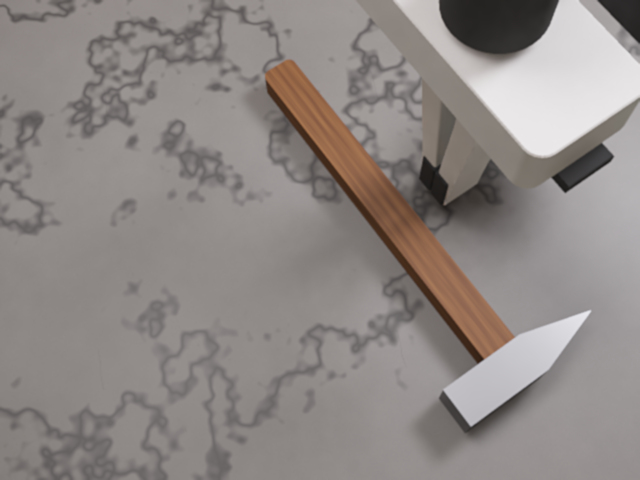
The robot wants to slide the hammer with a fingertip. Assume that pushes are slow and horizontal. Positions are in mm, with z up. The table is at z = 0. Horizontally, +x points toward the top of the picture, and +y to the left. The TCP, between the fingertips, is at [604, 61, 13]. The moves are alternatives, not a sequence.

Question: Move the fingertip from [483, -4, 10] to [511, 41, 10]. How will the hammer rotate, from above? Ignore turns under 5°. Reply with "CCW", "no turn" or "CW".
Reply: no turn

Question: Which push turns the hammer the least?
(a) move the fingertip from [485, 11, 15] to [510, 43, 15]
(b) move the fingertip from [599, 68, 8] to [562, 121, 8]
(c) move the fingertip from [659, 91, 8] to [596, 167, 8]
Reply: (a)

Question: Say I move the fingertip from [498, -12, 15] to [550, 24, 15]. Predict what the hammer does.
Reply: It slides, and turns counterclockwise by about 45° (seen from above).

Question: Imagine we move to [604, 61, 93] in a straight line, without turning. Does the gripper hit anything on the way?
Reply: No

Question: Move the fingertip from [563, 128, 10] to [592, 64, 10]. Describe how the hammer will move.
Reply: It slides, and turns clockwise by about 30° (seen from above).

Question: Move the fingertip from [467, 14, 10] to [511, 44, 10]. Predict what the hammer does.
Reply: It slides along with almost no turn.

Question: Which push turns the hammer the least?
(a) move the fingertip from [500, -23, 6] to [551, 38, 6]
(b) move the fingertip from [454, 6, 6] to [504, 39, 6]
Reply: (b)

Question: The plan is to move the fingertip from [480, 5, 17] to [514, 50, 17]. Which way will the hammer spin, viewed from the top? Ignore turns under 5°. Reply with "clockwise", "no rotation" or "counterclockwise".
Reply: no rotation

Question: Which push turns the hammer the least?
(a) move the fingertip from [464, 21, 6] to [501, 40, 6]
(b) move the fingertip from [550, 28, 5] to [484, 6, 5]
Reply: (a)

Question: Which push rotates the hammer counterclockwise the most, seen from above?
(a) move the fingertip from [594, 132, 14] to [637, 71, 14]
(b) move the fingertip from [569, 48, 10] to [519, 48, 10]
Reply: (b)
